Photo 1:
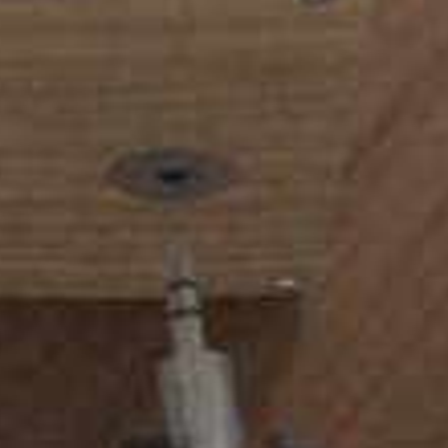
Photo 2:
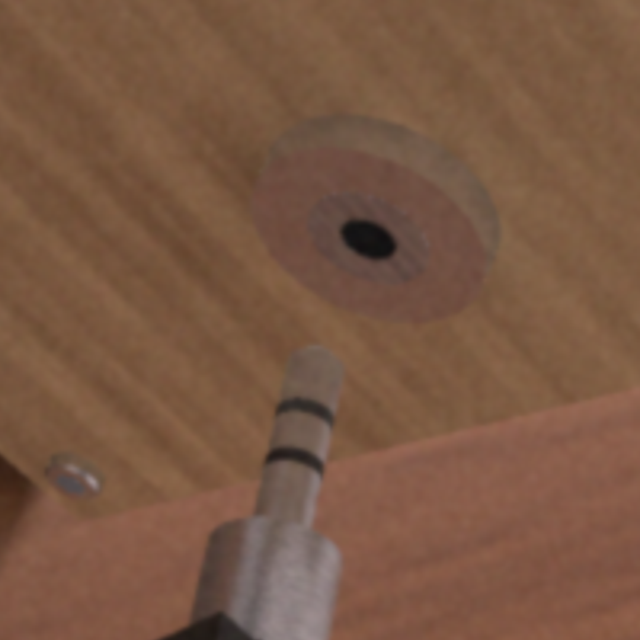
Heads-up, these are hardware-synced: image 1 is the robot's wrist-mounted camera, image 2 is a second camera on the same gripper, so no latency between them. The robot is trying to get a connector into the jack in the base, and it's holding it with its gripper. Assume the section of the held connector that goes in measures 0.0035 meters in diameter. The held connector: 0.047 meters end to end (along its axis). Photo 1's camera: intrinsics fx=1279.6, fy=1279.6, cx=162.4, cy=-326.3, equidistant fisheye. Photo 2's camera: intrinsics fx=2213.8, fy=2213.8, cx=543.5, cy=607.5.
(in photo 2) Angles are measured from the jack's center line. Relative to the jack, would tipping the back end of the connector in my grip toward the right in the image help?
No
